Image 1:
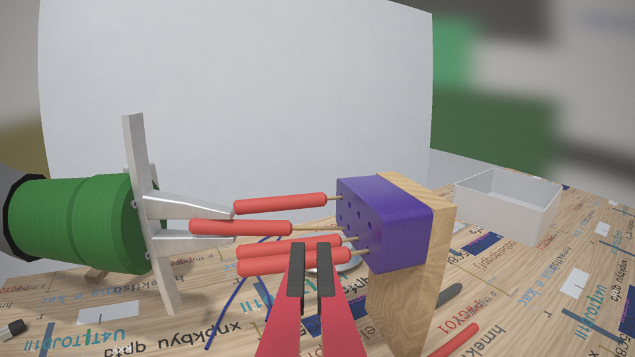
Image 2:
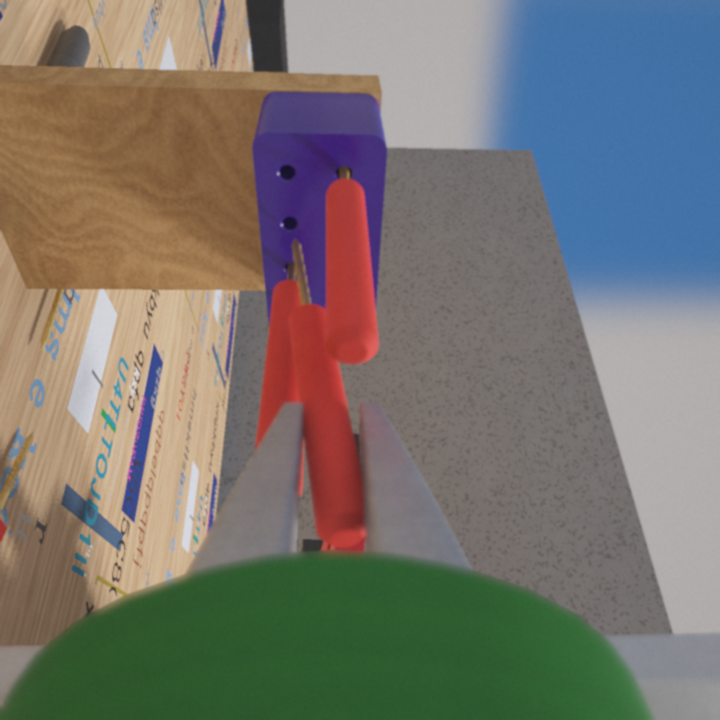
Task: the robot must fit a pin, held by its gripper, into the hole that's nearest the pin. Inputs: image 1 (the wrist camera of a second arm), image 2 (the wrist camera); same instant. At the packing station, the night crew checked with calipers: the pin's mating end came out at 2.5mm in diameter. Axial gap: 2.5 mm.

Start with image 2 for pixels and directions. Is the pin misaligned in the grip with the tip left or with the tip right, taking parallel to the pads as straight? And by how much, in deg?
left, 8 degrees
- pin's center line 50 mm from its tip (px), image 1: (265, 228)
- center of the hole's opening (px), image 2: (289, 224)
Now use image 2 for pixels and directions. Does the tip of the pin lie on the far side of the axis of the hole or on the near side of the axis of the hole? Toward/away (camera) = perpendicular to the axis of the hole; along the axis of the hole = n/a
far side
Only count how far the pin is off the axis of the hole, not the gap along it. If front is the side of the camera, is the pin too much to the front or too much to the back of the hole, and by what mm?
Too much to the back, 3.0 mm.
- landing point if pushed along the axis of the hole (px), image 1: (350, 227)
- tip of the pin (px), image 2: (294, 238)
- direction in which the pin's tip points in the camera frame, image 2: [-0.17, -0.68, 0.71]
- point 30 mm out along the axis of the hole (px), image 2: (283, 287)
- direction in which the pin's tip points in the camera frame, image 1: [0.97, 0.04, 0.26]
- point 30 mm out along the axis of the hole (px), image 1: (301, 233)
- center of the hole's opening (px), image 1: (348, 227)
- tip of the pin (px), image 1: (346, 228)
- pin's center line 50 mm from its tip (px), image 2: (315, 359)
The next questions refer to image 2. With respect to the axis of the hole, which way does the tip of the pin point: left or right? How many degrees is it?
left, 7 degrees
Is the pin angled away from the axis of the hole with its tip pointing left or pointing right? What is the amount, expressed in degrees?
left, 7 degrees
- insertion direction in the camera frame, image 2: [-0.04, -0.69, 0.73]
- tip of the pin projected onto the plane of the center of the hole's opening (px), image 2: (295, 234)
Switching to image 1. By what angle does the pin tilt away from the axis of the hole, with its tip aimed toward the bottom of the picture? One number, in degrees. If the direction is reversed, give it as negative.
7
